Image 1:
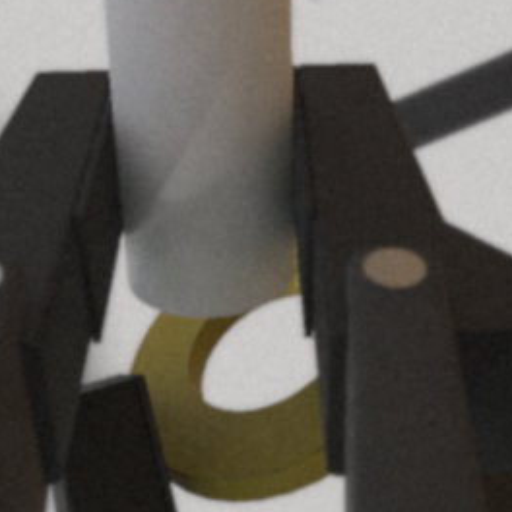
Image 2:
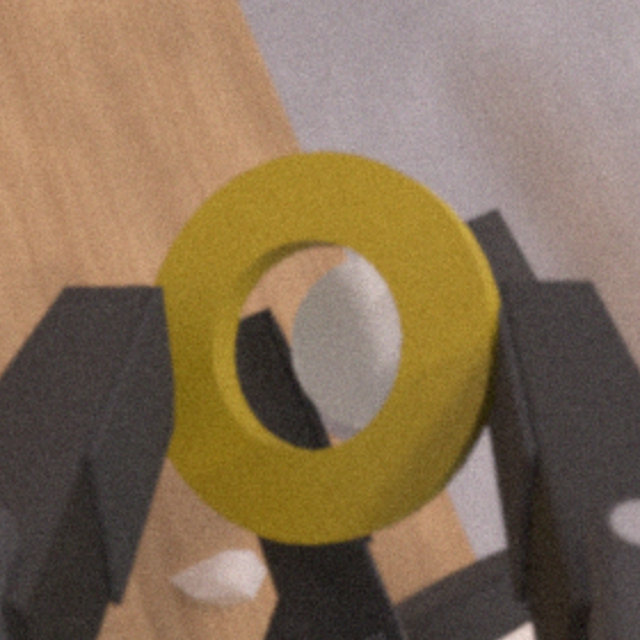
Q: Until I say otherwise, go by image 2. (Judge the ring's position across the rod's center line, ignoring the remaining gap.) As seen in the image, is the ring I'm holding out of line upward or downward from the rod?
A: downward
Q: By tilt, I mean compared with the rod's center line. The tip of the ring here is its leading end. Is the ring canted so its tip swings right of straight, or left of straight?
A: Right
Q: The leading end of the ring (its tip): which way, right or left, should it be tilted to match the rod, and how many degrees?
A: Left, 25°
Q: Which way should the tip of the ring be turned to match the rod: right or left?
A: Left
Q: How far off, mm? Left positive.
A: 5.9 mm
